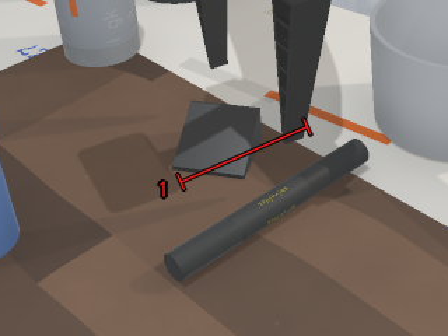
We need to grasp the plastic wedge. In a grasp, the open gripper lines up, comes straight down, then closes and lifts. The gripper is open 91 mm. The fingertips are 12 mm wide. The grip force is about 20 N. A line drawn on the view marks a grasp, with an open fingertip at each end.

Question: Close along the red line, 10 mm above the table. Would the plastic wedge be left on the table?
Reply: Yes
